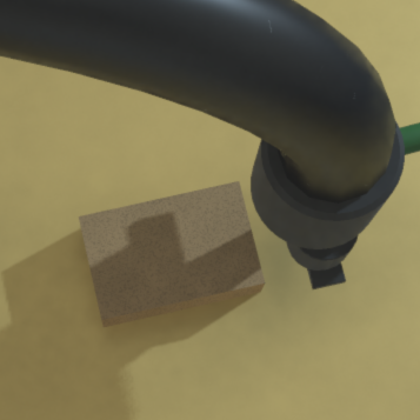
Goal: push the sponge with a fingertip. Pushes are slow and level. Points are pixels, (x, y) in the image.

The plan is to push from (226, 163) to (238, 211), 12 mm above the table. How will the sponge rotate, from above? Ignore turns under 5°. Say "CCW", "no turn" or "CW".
CW
